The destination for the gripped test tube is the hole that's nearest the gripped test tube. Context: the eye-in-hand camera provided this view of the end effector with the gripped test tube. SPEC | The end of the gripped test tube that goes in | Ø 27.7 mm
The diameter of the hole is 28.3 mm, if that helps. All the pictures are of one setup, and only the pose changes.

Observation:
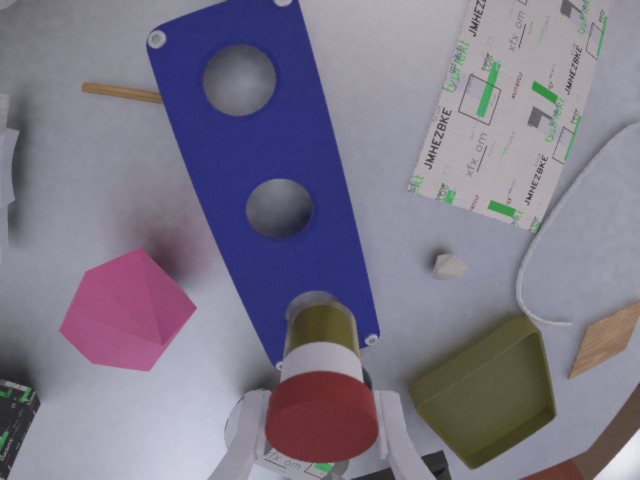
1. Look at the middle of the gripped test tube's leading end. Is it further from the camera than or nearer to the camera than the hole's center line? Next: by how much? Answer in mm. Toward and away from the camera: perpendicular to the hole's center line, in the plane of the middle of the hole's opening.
14.0 mm nearer
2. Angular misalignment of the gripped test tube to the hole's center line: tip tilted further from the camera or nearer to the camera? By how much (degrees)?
2° further
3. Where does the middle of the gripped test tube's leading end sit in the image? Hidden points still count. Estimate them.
(321, 326)
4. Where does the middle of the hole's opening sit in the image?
(314, 317)
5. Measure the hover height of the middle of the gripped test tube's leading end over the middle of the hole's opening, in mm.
24.6

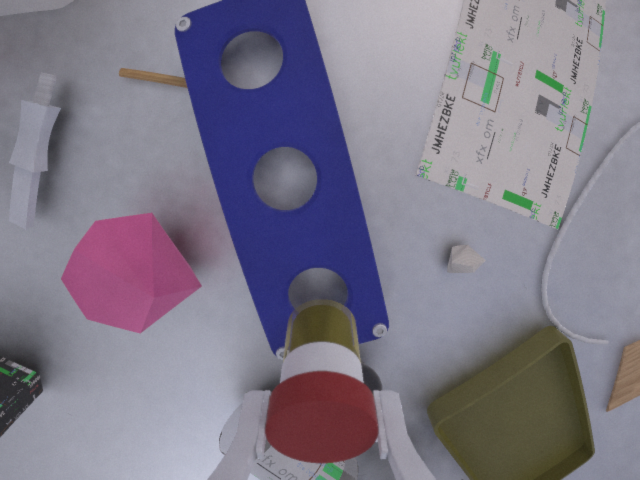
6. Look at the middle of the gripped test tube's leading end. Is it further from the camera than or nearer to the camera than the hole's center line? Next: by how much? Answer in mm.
2.5 mm further
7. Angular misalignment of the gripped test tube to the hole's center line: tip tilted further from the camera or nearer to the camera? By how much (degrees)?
10° nearer
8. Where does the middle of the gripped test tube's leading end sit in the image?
(321, 326)
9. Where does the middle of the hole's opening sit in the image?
(318, 298)
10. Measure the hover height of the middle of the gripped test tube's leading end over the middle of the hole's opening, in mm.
22.8

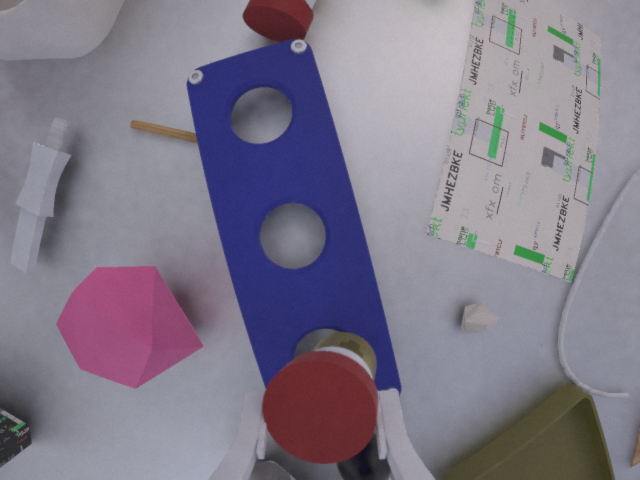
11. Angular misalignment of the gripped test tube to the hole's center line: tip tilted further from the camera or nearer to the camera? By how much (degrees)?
6° further
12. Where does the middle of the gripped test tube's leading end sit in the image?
(344, 363)
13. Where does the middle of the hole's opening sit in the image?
(326, 361)
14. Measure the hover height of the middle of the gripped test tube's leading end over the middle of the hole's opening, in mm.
4.8
